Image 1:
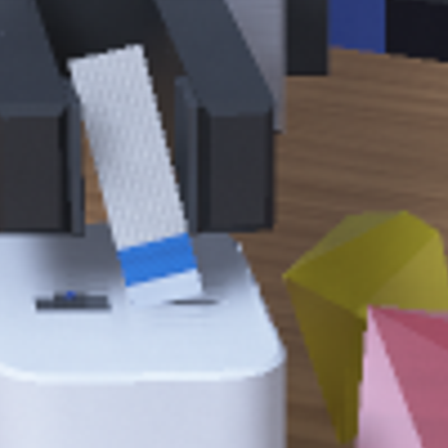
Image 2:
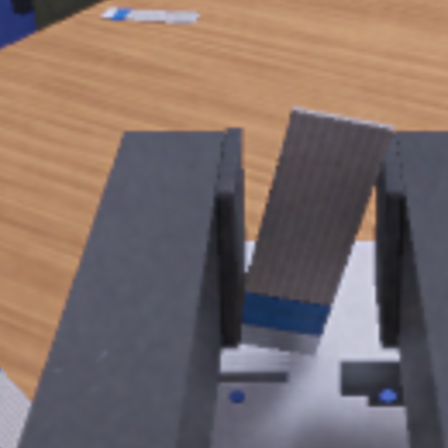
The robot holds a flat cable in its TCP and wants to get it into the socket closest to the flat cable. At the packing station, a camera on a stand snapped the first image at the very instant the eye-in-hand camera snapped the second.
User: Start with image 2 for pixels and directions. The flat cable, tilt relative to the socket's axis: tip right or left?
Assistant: Left
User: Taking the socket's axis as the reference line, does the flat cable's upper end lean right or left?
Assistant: Right
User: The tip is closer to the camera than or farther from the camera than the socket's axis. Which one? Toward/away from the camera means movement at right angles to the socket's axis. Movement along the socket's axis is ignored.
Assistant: Farther
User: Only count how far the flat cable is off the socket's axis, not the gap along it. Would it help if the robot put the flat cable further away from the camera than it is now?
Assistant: No
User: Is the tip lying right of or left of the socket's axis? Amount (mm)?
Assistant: 4.5 mm right
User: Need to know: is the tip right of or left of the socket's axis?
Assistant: Right
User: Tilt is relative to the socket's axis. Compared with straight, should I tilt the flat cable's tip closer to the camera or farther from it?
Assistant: Closer to the camera.
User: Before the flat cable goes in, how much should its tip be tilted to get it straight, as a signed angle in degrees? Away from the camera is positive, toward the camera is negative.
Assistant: -13°
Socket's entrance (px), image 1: (190, 301)
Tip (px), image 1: (167, 302)
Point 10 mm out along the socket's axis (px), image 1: (190, 242)
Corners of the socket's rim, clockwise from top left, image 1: (152, 300), (227, 299), (229, 302), (153, 304)
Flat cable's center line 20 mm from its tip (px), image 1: (136, 179)
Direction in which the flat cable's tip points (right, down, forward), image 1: [0.21, 0.91, 0.35]
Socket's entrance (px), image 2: (239, 377)
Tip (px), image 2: (272, 346)
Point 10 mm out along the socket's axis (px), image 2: (236, 314)
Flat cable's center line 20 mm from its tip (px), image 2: (304, 242)
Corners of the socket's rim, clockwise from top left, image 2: (192, 372), (286, 372), (286, 381), (190, 381)
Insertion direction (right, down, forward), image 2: [0.00, 0.90, 0.43]
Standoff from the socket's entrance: 1.5 mm
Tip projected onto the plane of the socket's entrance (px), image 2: (272, 355)
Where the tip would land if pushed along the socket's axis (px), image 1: (167, 311)
